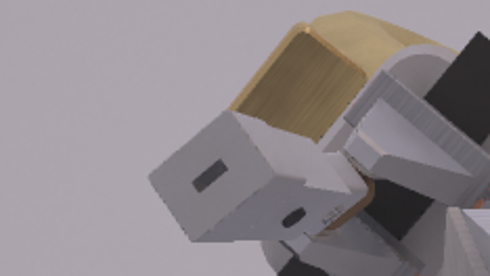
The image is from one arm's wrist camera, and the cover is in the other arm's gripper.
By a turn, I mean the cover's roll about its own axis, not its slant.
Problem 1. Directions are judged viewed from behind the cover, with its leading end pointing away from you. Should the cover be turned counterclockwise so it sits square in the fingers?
No
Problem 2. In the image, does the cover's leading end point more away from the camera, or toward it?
Toward
